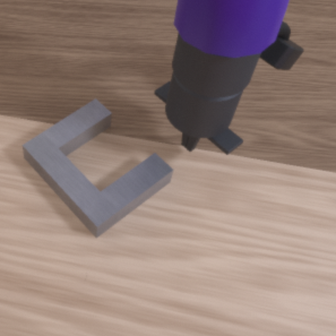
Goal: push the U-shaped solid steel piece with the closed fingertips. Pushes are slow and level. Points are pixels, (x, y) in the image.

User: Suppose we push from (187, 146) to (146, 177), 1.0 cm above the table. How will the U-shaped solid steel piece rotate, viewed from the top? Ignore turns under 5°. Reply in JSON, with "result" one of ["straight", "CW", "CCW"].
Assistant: {"result": "CW"}
